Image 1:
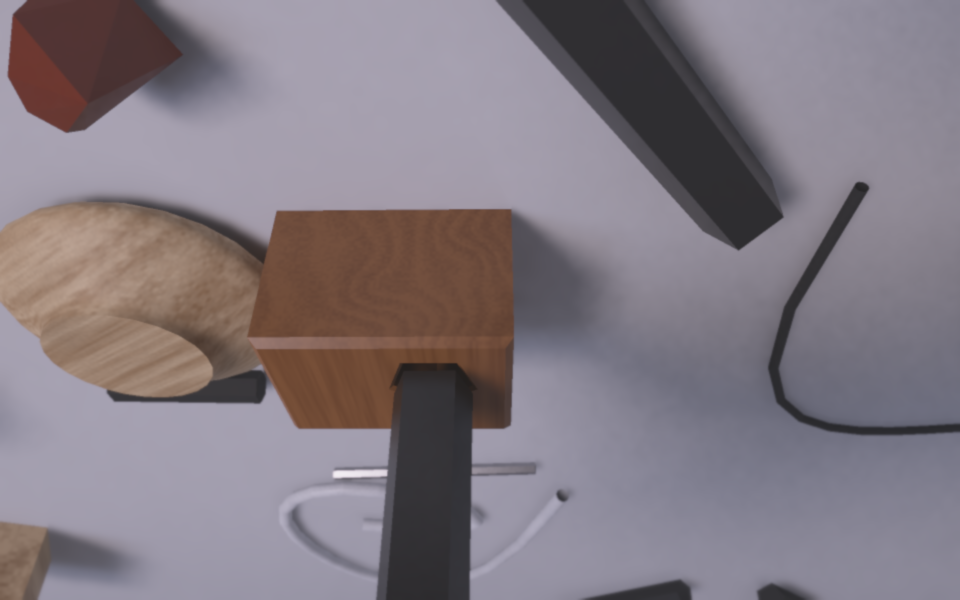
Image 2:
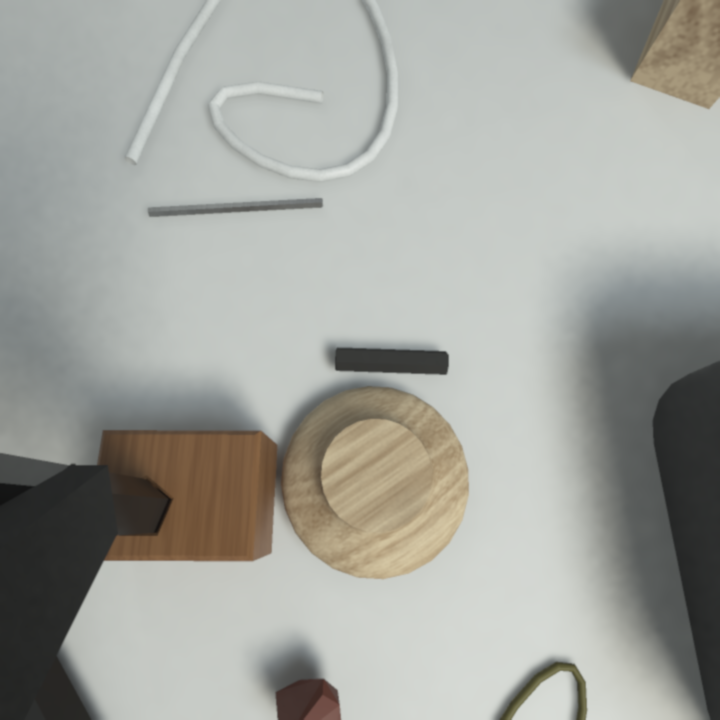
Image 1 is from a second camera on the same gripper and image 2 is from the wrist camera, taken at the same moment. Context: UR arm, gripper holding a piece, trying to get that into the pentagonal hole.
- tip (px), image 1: (432, 387)
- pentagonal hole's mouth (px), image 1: (432, 382)
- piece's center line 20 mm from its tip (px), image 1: (426, 496)
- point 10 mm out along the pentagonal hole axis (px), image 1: (429, 433)
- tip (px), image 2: (139, 508)
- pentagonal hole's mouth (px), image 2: (141, 508)
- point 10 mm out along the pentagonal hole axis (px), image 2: (124, 507)
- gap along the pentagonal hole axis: 1.1 mm
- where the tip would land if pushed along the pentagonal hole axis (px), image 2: (141, 508)
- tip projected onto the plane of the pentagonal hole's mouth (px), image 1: (432, 382)
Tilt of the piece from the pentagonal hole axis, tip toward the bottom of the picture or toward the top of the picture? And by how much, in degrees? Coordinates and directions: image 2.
down, 0.1 degrees
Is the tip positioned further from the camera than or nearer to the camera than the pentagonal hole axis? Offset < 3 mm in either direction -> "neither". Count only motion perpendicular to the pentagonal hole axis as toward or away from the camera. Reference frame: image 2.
neither
